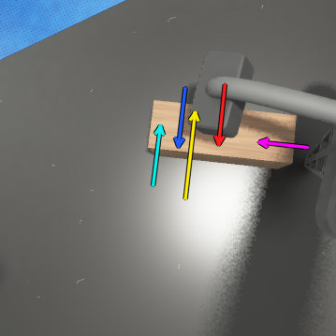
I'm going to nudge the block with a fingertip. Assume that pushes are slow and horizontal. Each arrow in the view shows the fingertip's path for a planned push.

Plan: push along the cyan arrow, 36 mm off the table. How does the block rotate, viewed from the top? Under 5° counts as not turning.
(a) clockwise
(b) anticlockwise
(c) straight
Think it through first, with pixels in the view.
The push goes from (153, 185) to (160, 126).
In the view, it goes mostly up.
The center of mass is at (220, 137).
The push's line passes left of the center of mass.
Pushing up, left of the center of mass, turns it clockwise.
Answer: a
